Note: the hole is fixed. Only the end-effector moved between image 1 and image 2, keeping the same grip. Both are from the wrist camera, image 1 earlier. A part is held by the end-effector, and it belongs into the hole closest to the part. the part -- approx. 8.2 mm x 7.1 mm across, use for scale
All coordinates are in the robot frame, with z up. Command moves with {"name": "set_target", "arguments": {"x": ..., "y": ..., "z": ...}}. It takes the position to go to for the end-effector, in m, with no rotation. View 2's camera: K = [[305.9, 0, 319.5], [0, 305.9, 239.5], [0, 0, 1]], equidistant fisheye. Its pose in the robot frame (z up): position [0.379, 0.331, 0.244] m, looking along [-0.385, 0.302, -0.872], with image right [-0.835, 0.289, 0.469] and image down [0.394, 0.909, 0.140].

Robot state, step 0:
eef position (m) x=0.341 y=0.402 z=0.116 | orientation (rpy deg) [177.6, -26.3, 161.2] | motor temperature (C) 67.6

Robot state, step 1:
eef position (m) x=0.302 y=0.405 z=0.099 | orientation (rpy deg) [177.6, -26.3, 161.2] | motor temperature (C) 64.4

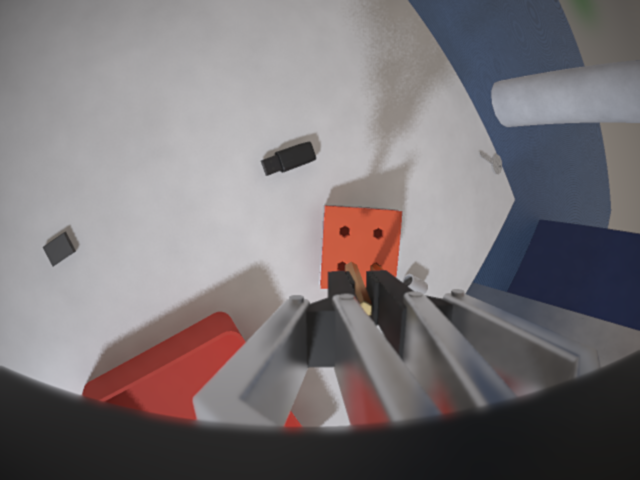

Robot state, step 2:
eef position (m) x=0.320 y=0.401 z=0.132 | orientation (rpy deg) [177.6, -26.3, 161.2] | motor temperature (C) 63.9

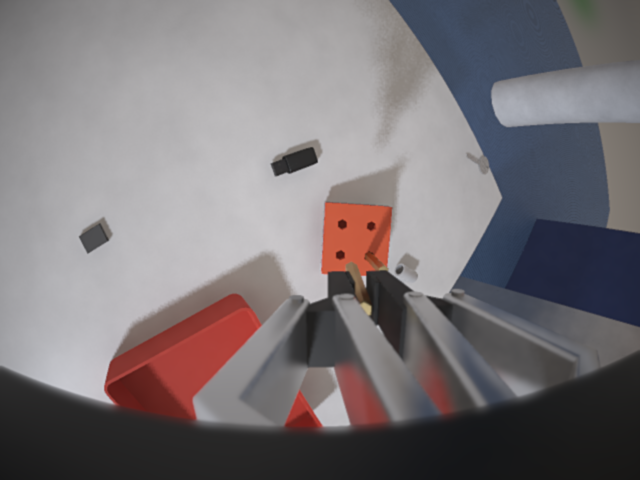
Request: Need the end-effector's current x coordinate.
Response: 0.320 m
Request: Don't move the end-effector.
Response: {"name": "set_target", "arguments": {"x": 0.320, "y": 0.401, "z": 0.132}}
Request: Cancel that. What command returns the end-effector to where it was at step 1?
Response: {"name": "set_target", "arguments": {"x": 0.302, "y": 0.405, "z": 0.099}}
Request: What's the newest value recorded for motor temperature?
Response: 63.9 C
